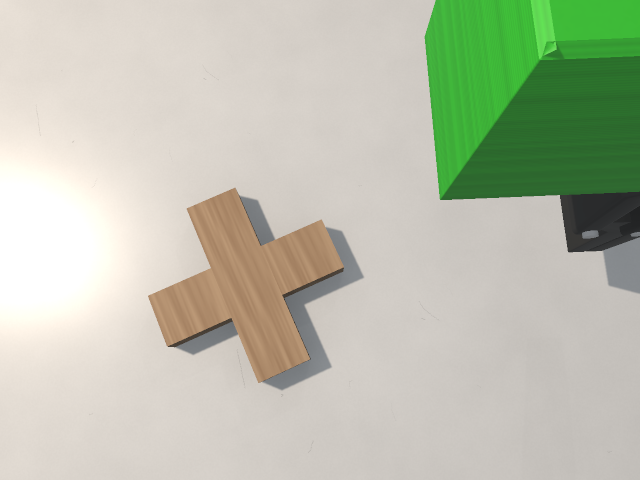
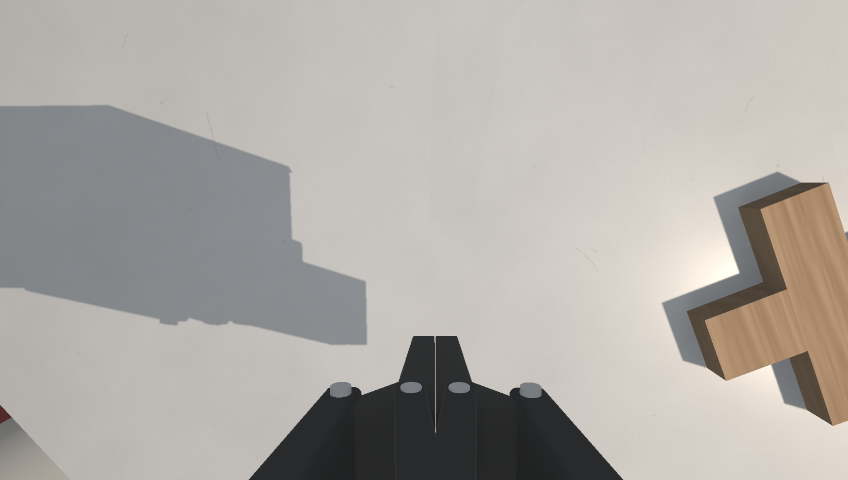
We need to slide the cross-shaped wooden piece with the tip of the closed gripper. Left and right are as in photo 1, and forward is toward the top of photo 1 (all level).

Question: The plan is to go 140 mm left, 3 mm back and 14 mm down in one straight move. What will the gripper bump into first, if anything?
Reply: Nothing
